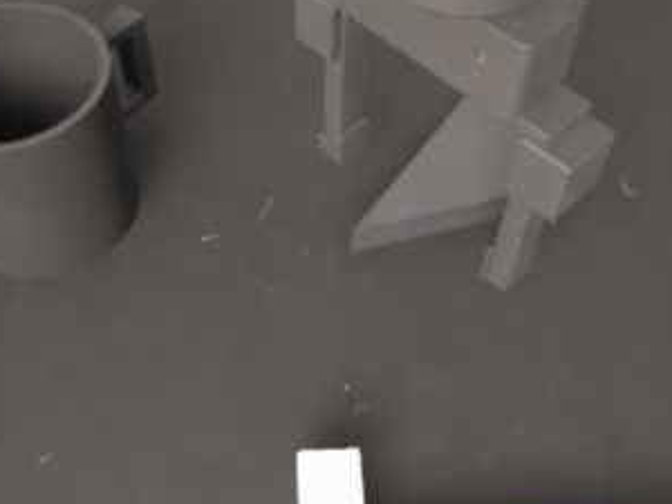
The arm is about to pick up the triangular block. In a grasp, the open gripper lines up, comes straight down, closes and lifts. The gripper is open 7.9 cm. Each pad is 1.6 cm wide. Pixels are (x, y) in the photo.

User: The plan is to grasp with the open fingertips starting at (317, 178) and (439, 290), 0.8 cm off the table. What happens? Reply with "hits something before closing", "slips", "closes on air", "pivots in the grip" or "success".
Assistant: success
